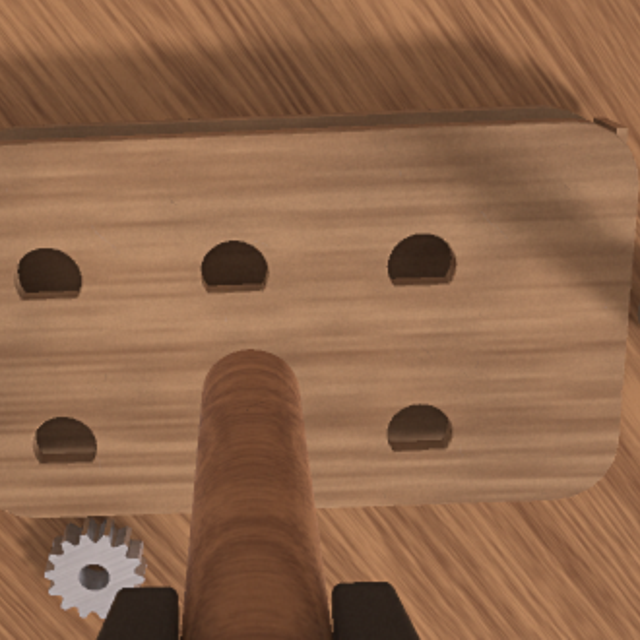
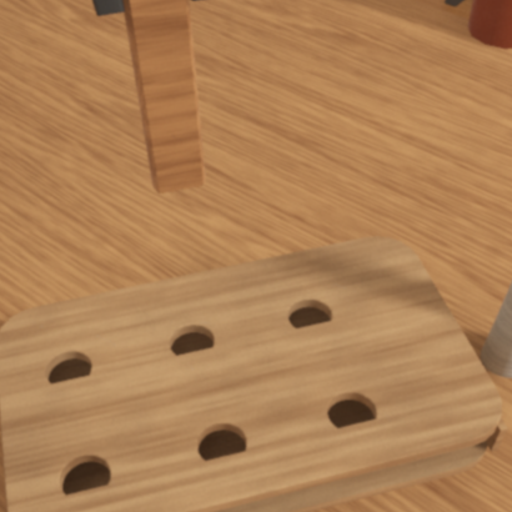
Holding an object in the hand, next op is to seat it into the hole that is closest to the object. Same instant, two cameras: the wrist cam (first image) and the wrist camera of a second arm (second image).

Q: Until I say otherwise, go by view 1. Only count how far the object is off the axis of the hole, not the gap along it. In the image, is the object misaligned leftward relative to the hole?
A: No

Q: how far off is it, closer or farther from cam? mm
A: closer, 6.2 mm

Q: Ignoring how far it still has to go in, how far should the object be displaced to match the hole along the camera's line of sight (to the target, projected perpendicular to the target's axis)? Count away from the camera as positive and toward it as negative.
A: +6.2 mm

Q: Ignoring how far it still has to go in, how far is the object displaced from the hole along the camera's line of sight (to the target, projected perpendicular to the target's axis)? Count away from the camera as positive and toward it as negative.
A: -6.2 mm
